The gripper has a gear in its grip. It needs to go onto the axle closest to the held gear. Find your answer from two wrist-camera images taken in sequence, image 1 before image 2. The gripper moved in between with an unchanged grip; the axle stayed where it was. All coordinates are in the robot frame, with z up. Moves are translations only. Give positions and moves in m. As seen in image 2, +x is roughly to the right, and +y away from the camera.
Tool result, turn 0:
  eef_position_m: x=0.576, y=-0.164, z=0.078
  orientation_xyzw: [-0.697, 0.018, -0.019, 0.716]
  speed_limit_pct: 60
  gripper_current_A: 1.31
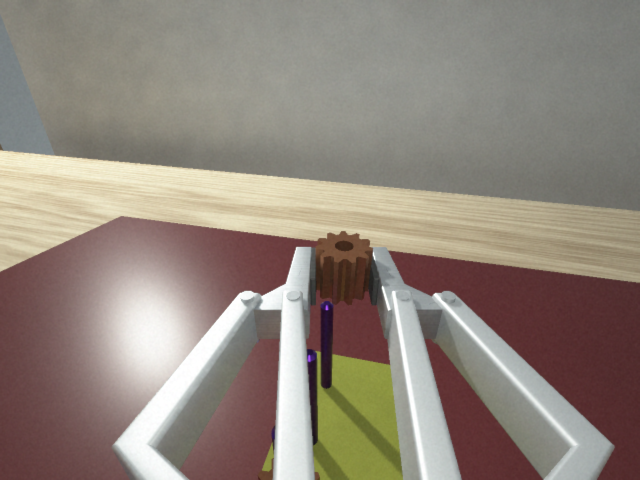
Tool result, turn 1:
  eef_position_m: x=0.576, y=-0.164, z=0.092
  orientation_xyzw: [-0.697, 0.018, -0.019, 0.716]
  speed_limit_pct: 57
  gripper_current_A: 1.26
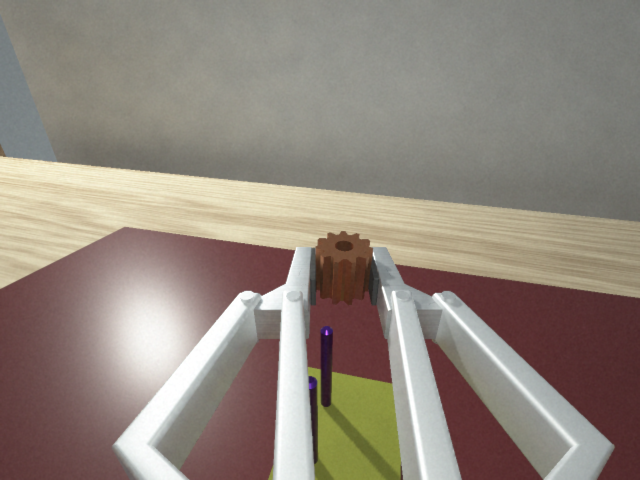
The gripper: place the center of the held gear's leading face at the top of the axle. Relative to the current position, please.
x=-0.006, y=-0.001, z=-0.022
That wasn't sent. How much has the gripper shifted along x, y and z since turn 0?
x=0.000, y=0.000, z=0.014
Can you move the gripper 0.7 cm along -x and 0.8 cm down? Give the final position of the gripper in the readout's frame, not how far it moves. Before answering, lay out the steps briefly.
Now at x=0.576, y=-0.164, z=0.092
Move by x=-0.007, y=0.000, z=-0.008
x: 0.576 - 0.007 = 0.569
y: -0.164 + 0.000 = -0.164
z: 0.092 - 0.008 = 0.084
Answer: x=0.569, y=-0.164, z=0.084
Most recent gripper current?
1.26 A
